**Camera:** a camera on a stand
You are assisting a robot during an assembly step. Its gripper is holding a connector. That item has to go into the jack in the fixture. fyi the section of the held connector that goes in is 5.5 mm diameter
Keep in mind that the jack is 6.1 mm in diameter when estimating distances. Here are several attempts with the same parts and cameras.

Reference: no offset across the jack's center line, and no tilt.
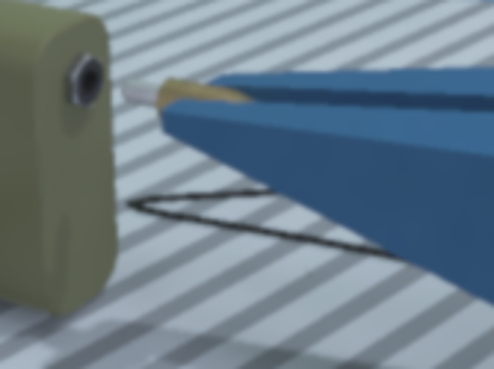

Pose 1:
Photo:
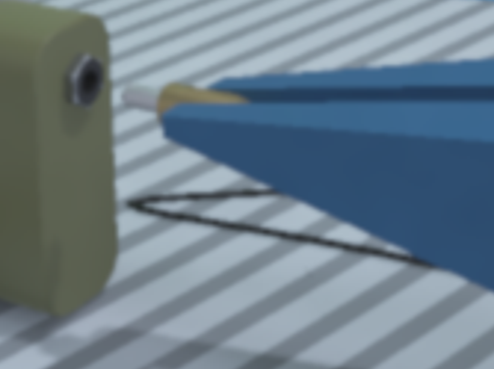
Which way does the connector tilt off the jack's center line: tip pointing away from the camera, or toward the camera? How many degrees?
0°

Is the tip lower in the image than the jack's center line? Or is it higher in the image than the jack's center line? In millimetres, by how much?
lower, 1 mm

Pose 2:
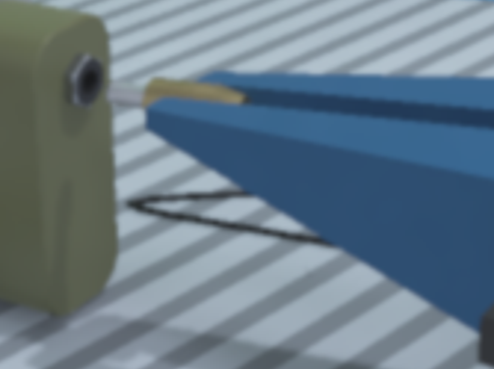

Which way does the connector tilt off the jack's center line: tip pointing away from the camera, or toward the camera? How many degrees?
toward, 2°

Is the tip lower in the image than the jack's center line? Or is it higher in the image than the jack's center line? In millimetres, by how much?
lower, 1 mm

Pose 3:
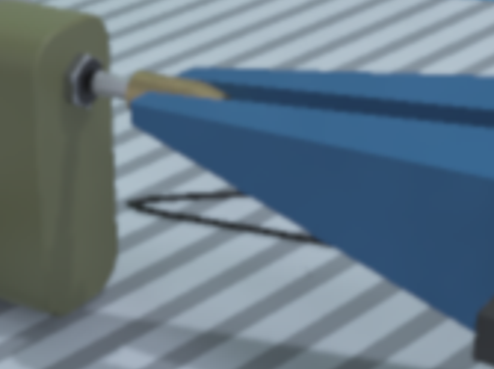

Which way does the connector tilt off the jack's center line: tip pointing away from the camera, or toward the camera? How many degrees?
0°

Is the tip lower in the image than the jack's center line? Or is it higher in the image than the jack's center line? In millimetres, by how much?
0 mm

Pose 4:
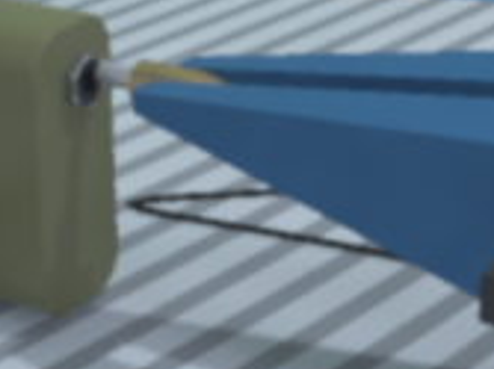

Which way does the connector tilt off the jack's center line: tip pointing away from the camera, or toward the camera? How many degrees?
away, 1°

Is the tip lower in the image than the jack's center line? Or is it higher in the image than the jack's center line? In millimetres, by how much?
higher, 3 mm
